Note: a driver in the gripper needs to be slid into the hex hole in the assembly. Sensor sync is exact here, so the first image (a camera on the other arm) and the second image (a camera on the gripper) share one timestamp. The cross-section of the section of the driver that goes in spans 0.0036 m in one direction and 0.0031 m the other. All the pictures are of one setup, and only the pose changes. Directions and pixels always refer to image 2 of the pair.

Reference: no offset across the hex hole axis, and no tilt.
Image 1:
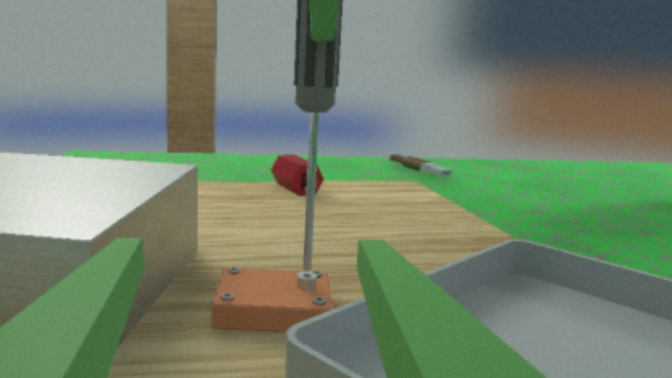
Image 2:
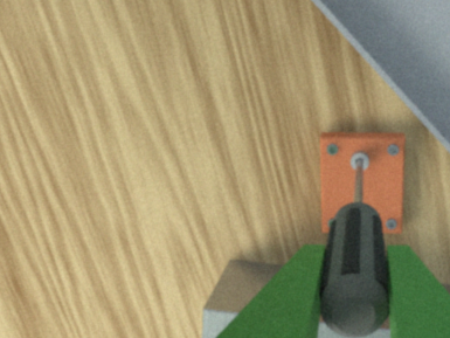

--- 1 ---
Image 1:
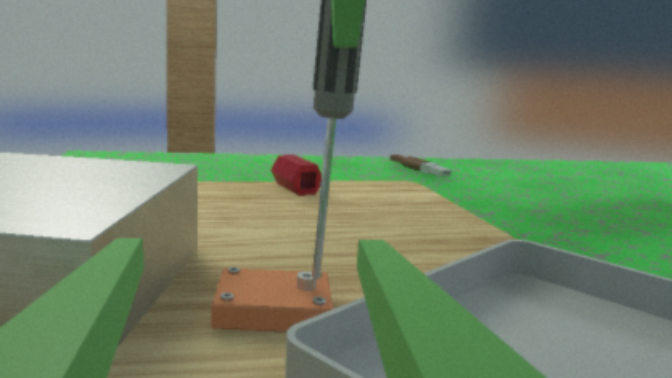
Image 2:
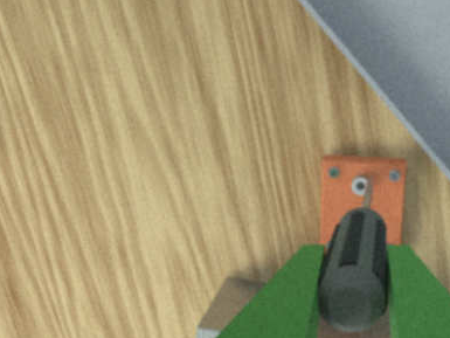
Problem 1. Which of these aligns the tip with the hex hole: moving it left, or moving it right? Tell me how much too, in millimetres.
4.3 mm left
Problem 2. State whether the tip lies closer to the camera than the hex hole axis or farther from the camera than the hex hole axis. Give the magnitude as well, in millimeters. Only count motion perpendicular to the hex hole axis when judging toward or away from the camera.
3.6 mm closer
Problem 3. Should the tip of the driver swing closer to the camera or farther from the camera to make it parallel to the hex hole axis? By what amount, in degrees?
3° closer
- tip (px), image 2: (370, 179)
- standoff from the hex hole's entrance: 0.7 mm

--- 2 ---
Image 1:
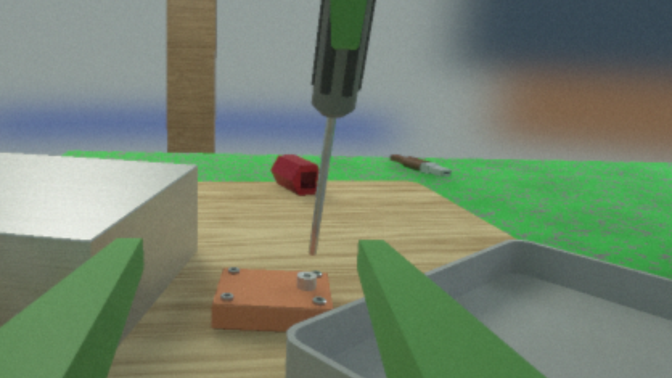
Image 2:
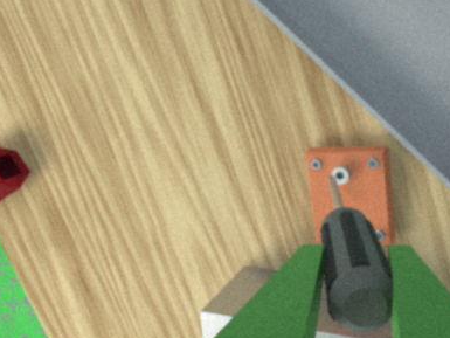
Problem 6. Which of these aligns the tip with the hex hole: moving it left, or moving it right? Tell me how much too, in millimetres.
1.0 mm right
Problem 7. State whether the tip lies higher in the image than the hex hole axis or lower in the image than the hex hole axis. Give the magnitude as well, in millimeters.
1.8 mm higher
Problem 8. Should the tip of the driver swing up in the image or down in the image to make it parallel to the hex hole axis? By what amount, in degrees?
5° up
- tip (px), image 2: (331, 178)
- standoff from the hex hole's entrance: 9.4 mm
